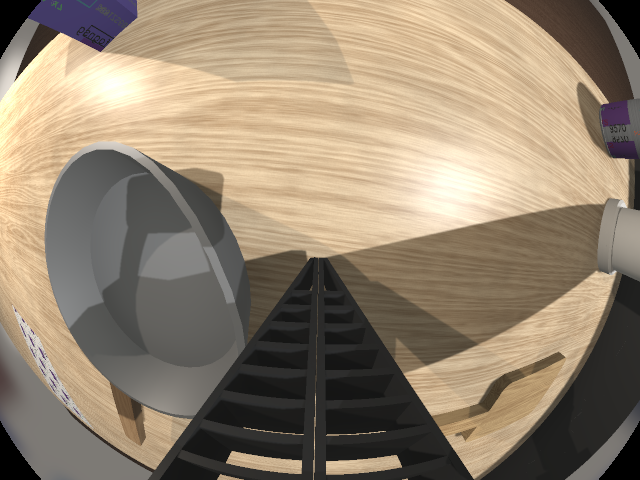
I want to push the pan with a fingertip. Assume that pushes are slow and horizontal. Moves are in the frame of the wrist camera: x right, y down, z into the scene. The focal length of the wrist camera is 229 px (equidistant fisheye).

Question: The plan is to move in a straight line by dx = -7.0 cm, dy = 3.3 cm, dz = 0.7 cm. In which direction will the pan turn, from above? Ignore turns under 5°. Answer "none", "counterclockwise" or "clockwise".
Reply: clockwise

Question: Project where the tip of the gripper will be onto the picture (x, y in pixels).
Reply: [193, 323]

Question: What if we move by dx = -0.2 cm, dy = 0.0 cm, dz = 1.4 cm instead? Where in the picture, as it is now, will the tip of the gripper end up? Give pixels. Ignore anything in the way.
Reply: [313, 265]
